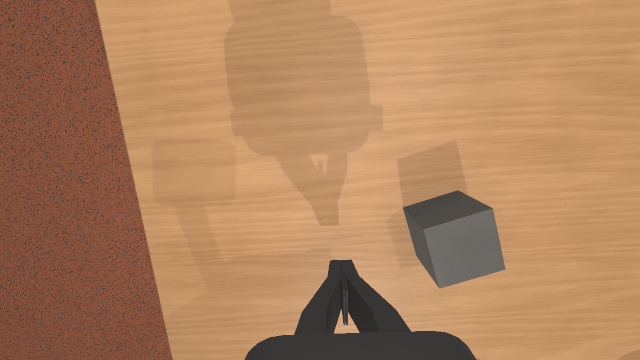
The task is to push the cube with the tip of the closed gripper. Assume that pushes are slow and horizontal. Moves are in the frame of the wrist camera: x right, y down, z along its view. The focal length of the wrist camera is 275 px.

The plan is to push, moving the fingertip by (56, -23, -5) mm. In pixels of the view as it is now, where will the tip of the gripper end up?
(437, 238)

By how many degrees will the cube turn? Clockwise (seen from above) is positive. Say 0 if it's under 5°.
18

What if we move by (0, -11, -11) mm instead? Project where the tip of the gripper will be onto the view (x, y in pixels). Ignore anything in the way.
(342, 262)

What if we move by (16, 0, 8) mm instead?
(366, 270)

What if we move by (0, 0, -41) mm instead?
(348, 306)
